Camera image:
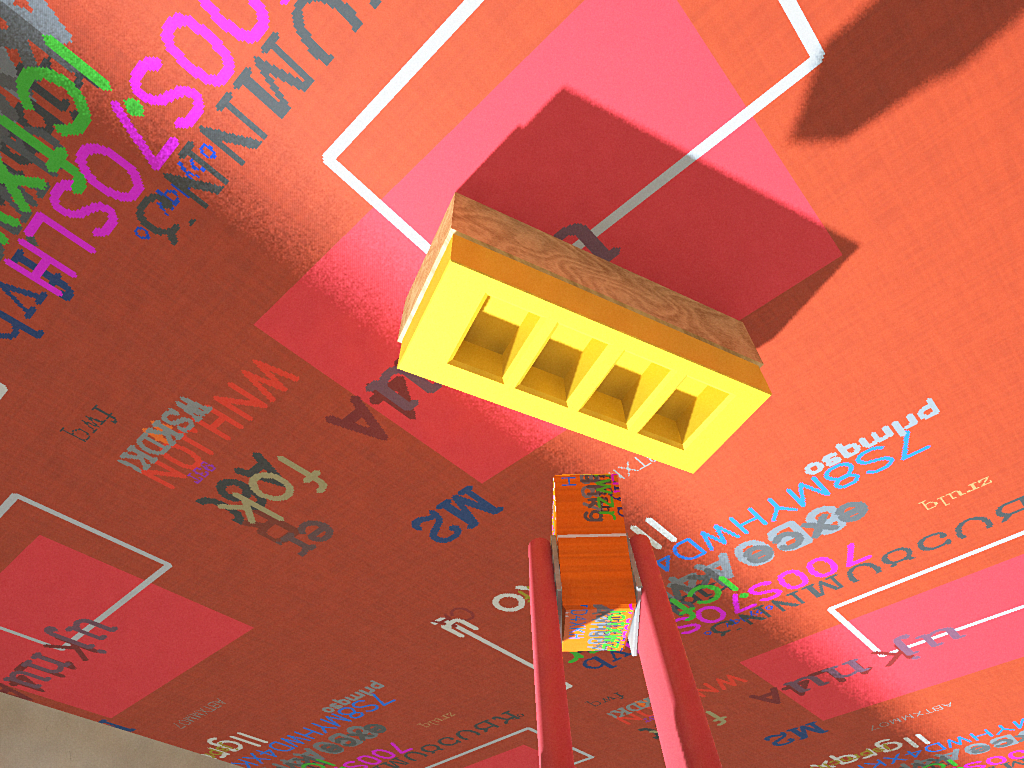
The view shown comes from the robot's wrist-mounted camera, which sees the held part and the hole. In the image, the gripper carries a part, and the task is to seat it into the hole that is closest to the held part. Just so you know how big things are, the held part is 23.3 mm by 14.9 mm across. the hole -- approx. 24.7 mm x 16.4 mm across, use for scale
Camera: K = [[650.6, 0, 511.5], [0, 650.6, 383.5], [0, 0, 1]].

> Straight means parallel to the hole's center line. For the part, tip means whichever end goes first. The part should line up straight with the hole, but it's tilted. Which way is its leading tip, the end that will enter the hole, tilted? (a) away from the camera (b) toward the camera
b
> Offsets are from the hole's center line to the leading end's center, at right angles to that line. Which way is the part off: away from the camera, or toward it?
away
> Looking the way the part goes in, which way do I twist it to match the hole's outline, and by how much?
Clockwise, 28°
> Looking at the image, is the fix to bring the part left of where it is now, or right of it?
The fix is to bring it left.
